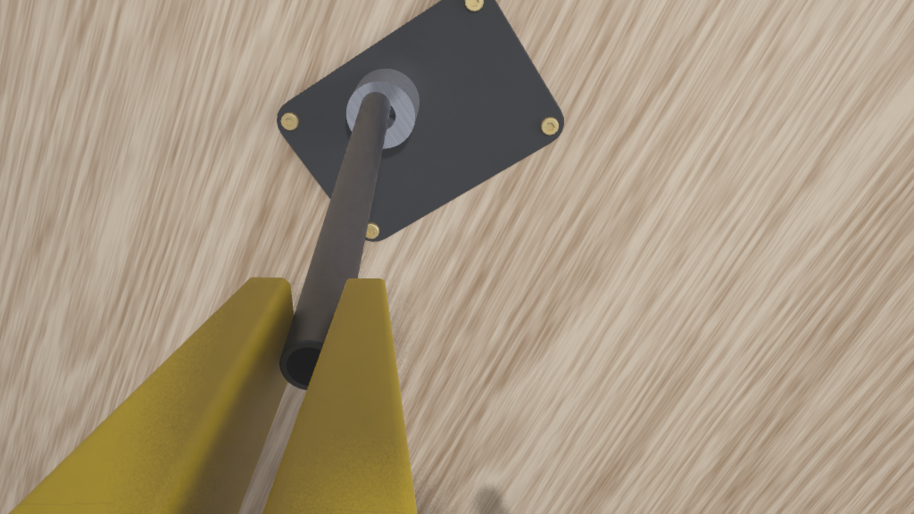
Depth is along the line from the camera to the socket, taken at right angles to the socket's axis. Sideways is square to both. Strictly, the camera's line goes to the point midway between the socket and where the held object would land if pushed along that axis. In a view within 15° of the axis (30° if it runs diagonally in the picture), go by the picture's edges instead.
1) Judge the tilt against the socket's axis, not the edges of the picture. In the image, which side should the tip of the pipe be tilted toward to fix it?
Right
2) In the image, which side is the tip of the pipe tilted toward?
Left
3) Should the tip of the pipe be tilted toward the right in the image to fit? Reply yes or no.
yes
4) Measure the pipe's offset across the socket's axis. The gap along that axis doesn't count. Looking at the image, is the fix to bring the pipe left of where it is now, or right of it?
The fix is to bring it right.
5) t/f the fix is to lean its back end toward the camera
false
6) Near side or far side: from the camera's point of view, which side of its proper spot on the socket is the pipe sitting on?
Near side
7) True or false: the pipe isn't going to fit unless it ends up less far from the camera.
False
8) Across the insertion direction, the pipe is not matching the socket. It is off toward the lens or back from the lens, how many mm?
Toward the lens, 4.8 mm.
